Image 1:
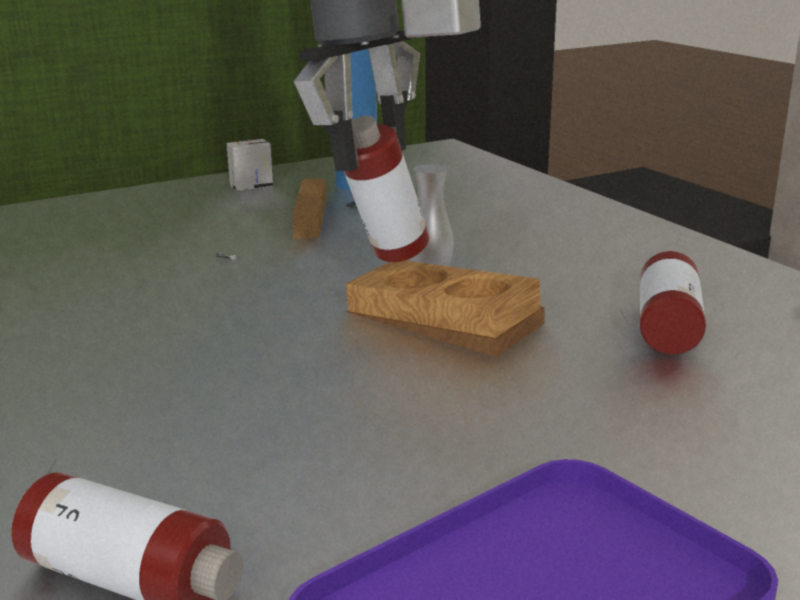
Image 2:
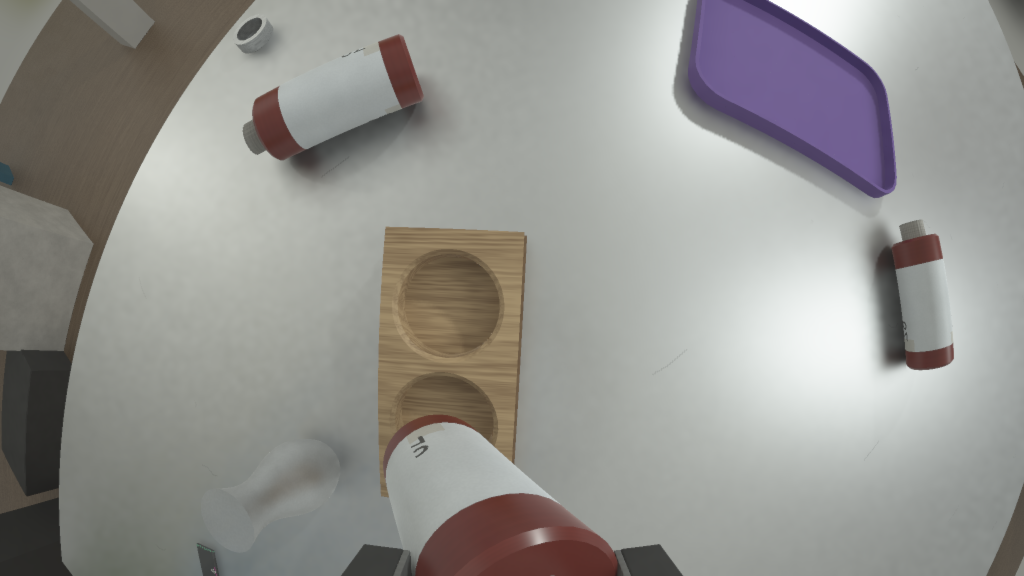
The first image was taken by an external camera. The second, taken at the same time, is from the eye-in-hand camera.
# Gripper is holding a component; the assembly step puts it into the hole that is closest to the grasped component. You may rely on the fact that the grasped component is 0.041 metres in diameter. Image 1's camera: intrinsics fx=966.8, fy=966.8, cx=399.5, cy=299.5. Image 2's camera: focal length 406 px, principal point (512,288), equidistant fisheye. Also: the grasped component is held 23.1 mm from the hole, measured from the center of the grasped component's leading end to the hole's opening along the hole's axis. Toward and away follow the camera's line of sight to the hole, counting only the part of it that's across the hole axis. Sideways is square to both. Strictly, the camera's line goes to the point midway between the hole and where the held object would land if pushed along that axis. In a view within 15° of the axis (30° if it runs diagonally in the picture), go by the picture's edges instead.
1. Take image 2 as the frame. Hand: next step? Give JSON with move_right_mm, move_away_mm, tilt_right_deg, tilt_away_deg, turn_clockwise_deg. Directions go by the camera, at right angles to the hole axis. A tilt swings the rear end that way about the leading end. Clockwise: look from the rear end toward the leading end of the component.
{"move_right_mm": -4.1, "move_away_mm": -6.9, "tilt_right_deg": -19, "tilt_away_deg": 12, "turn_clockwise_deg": 0}
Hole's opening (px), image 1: (414,277)
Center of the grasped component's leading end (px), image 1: (402,245)
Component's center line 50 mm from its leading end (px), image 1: (382,188)
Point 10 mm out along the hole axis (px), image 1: (413,263)
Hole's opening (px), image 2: (442,425)
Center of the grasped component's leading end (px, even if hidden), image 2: (435,463)
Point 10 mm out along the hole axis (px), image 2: (438,433)
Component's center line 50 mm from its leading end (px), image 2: (474,525)
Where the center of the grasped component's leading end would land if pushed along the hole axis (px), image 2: (444,442)
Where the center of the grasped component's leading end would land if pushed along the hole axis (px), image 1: (405,276)
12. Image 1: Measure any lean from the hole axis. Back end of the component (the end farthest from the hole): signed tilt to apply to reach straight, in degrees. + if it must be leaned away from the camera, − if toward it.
20°
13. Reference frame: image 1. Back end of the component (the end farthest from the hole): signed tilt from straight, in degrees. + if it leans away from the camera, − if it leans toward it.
-20°
